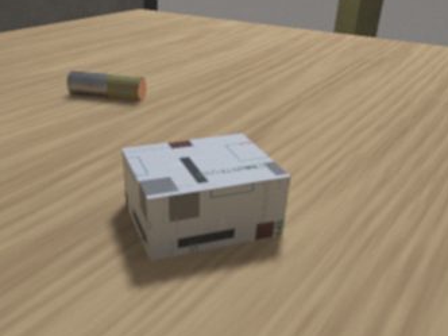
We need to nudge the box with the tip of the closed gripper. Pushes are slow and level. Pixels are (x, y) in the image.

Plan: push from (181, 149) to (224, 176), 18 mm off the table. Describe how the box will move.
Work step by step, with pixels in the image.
In the image, it goes mostly right.
The center of mass is at (200, 190).
The push's line passes above the center of mass.
Pushing right, above the center of mass, turns it clockwise.
Answer: It slides, and turns clockwise by about 25° (seen from above).
